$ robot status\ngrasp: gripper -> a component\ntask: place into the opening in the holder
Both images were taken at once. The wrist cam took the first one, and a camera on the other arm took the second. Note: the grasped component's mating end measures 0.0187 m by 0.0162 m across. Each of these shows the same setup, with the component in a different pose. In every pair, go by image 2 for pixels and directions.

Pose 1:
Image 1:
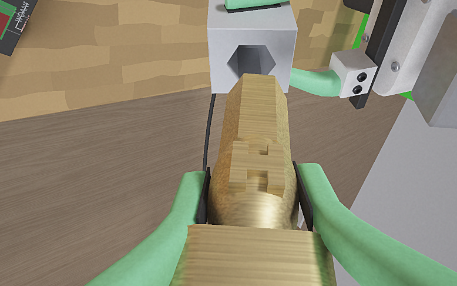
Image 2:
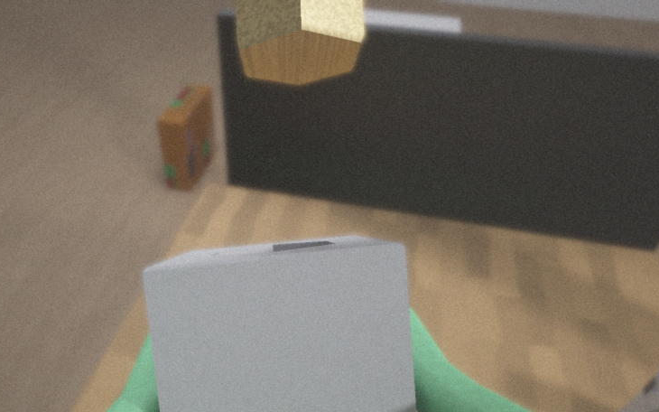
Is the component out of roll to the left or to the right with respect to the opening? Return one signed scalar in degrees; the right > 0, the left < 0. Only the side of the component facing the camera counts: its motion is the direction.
-2
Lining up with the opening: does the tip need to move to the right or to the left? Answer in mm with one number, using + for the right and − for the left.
-6.2
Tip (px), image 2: (300, 61)
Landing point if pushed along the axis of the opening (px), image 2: (315, 243)
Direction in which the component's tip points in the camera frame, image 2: [0.05, 1.00, 0.02]
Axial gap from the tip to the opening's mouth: 25.1 mm

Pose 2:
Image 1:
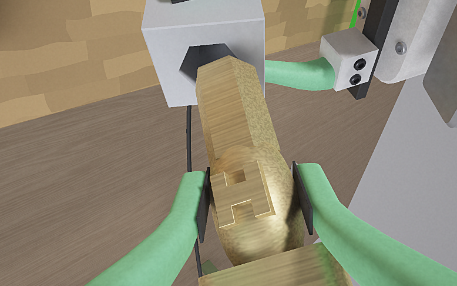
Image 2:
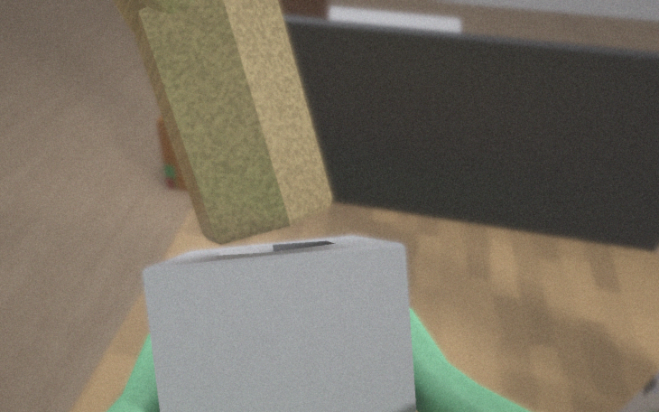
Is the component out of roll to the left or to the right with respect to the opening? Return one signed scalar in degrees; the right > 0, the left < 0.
17
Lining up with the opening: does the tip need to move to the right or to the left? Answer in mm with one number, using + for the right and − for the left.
0.4
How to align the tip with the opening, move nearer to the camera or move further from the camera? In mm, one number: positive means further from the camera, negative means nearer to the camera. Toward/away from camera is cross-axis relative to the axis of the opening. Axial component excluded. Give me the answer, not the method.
3.5
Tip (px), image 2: (267, 223)
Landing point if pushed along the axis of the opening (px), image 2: (269, 249)
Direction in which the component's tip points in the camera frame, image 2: [0.29, 0.93, 0.23]
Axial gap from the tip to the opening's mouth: 3.5 mm

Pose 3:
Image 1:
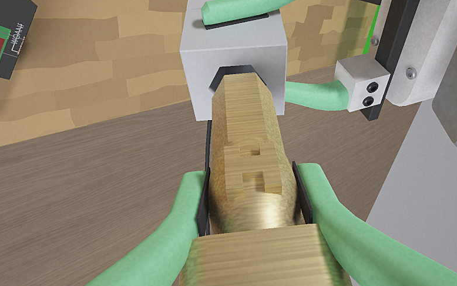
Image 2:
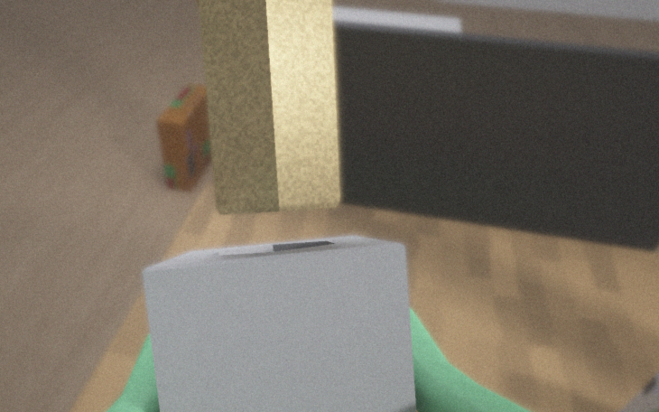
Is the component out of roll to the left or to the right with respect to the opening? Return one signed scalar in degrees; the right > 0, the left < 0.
0
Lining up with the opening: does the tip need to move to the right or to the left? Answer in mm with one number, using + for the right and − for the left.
-1.2
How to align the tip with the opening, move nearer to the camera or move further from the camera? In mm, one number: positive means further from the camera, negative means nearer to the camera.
1.2
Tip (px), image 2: (278, 210)
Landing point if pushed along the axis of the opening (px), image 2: (281, 247)
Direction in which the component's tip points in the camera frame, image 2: [0.06, 0.99, 0.15]
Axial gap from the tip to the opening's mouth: 5.1 mm

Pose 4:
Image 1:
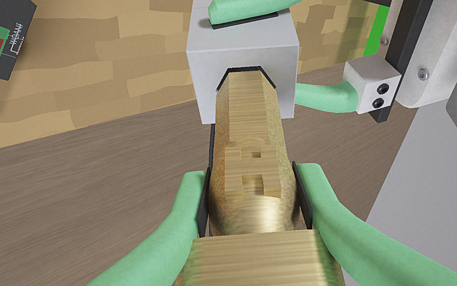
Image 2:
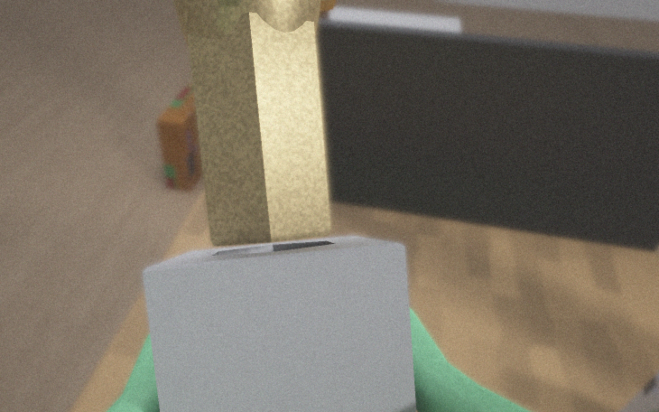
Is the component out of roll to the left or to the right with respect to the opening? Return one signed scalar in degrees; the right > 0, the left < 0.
0
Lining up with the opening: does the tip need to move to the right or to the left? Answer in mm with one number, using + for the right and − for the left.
0.1
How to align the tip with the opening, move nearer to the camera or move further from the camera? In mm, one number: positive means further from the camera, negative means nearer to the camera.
0.0
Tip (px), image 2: (271, 240)
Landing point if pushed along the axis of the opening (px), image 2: (272, 247)
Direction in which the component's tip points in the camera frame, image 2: [0.10, 0.99, 0.11]
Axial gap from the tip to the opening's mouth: 1.1 mm

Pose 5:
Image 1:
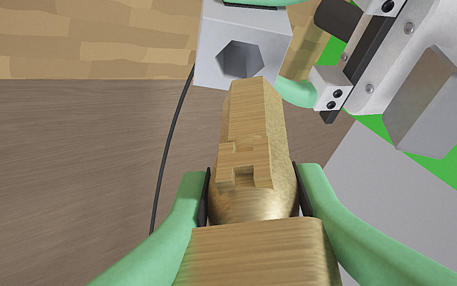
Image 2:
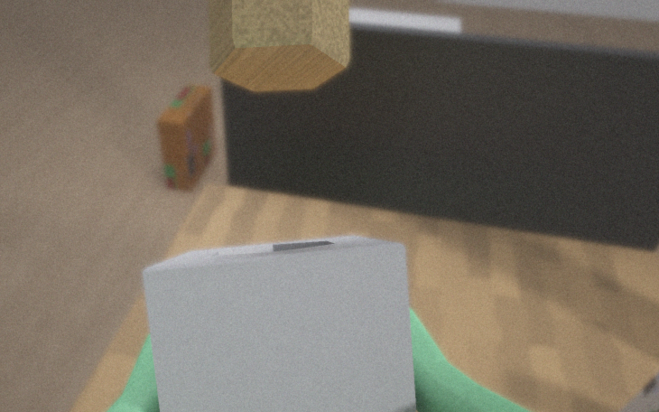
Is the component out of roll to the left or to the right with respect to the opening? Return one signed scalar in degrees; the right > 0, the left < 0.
24
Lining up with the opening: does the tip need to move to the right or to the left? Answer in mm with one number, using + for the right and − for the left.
-3.1
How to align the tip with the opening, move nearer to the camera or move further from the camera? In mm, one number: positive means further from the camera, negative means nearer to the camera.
2.3
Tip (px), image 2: (278, 70)
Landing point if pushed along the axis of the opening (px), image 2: (294, 246)
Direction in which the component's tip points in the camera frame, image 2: [0.01, 1.00, 0.04]
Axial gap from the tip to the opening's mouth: 23.4 mm
